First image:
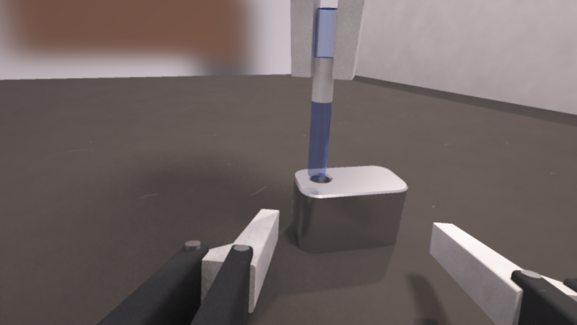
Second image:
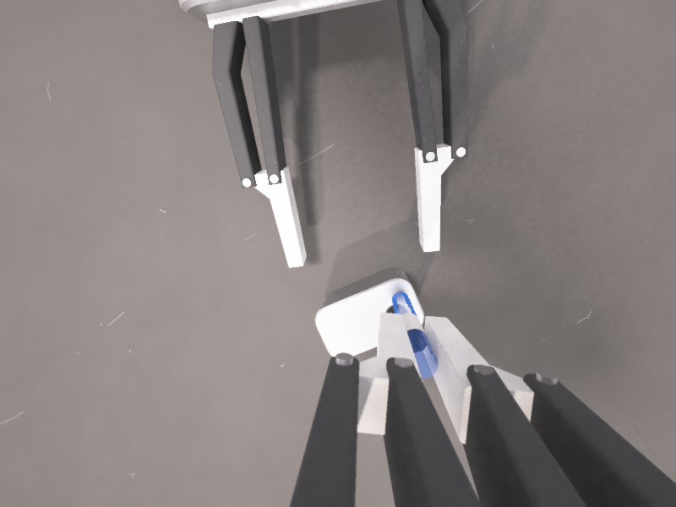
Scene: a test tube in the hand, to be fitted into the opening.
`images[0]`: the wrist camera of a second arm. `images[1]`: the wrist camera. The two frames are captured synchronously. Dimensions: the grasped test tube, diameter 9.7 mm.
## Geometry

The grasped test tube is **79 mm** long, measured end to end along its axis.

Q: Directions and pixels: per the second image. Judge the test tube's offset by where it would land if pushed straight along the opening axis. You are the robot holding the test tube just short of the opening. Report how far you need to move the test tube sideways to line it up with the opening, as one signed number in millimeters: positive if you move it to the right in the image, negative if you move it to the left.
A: -4.4 mm
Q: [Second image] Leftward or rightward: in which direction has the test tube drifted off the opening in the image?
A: Rightward
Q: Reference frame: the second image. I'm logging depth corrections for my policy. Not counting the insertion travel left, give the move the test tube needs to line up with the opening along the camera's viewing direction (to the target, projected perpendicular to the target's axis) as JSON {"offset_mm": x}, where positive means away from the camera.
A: {"offset_mm": 10.9}
